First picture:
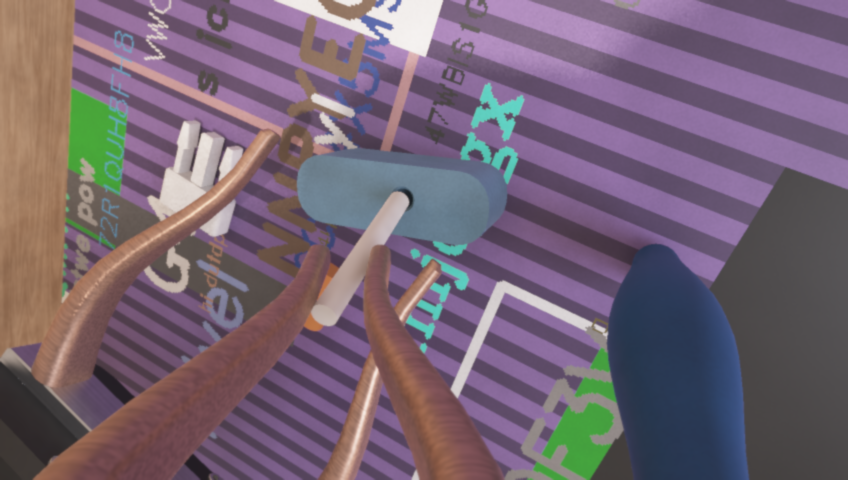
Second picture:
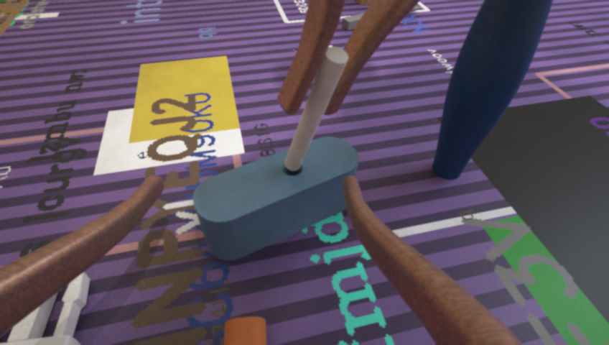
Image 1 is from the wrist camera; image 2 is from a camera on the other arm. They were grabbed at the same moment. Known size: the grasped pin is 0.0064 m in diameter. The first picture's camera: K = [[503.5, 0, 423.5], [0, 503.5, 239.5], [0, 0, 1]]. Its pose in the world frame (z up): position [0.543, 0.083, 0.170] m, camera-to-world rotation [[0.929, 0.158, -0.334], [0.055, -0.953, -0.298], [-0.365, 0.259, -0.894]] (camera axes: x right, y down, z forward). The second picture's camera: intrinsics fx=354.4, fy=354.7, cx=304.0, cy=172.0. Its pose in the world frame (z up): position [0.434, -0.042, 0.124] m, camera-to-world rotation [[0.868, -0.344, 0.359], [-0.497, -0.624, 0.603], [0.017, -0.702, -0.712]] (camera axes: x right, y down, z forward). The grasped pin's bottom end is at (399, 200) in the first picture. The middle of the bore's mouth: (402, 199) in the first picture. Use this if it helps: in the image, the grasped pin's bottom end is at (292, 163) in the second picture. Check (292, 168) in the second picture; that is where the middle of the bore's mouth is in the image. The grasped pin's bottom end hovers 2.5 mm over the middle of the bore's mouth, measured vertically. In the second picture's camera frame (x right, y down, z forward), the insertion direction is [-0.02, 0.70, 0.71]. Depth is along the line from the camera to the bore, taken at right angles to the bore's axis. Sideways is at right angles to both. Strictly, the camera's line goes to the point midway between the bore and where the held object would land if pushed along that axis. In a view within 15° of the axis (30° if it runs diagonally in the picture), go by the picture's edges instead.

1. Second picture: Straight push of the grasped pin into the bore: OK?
No. Swing the grasped pin's rear end 12.8° left and 13.1° to the far side, pivoting on its tip. Then slide it straight in.
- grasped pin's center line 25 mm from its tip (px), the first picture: (370, 244)
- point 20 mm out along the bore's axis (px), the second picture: (292, 128)
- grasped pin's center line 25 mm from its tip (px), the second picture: (308, 124)
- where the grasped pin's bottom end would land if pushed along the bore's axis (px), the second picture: (292, 168)
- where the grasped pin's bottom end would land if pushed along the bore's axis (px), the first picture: (402, 199)
